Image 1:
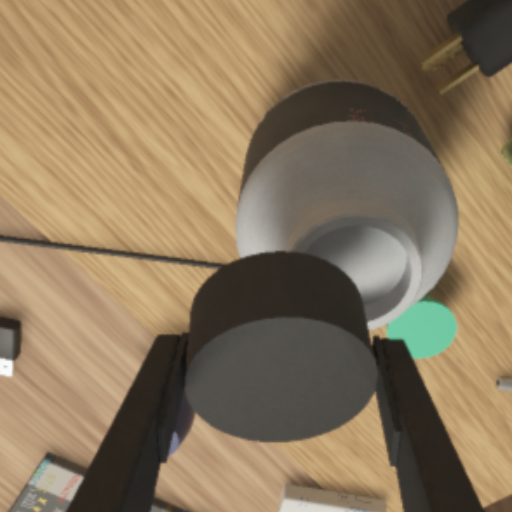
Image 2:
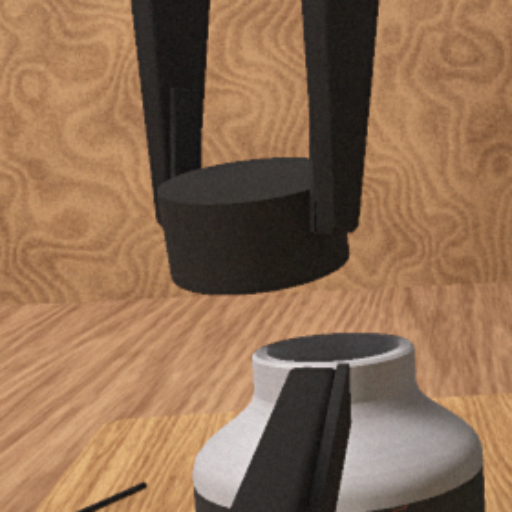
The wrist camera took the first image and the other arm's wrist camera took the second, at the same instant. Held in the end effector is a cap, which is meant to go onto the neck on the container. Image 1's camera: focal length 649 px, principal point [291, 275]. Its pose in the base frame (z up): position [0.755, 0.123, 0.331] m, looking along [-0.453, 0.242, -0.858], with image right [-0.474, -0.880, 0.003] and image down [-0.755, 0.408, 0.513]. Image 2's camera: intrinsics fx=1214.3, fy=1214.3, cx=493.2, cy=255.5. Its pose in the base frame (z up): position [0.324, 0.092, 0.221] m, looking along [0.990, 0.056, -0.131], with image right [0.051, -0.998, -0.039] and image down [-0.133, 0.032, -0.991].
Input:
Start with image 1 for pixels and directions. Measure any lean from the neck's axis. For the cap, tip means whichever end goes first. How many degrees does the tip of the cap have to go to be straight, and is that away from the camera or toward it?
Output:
10°, away from the camera
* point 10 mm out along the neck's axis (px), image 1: [356, 293]
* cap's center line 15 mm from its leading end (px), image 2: [254, 214]
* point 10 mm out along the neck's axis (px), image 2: [331, 312]
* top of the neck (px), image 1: [354, 277]

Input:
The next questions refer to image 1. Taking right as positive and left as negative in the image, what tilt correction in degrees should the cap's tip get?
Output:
3°
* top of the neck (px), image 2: [333, 347]
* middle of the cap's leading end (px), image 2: [261, 265]
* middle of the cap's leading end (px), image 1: [277, 317]
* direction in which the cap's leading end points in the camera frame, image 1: [-0.07, -0.65, 0.75]
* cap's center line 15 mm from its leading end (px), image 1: [280, 356]
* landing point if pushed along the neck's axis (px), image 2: [266, 341]
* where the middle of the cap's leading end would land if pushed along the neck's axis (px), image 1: [278, 278]

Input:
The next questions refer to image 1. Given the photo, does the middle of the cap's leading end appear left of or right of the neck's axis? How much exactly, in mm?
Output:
24.1 mm left

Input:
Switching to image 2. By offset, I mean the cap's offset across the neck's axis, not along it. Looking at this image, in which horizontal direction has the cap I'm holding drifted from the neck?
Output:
To the left.

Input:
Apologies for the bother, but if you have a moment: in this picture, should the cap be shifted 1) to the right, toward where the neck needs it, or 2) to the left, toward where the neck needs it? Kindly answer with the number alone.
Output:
1

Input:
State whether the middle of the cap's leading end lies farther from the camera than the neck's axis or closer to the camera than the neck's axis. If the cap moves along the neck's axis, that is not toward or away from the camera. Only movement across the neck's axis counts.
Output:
farther

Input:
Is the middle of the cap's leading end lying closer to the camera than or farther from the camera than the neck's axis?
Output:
farther
